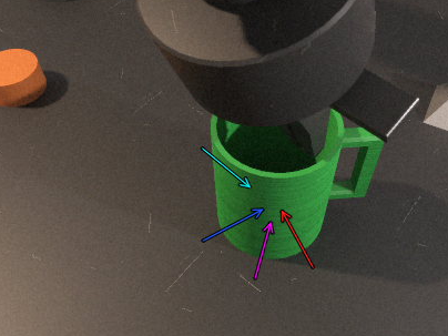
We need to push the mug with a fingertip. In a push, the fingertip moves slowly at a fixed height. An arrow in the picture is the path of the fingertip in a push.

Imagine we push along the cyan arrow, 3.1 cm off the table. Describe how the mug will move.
It slides, and turns counterclockwise by about 25° (seen from above).
